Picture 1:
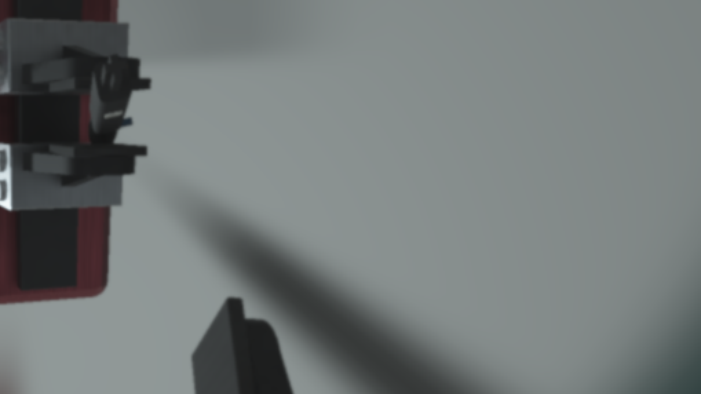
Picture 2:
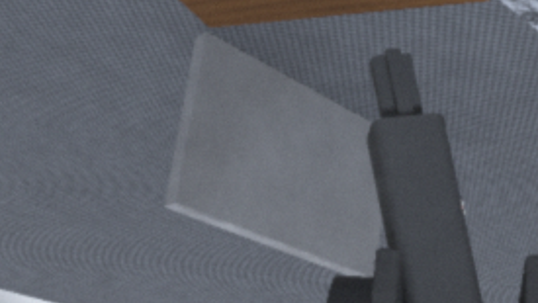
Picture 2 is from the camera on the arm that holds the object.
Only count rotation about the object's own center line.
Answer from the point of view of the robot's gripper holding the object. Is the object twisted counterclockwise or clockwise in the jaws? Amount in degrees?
Clockwise, 12.4°

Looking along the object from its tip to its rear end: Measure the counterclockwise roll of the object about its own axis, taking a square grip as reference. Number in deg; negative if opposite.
12.4

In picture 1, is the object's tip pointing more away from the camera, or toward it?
Toward

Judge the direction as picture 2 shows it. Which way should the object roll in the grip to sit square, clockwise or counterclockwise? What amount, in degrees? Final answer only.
Counterclockwise, 12.4°
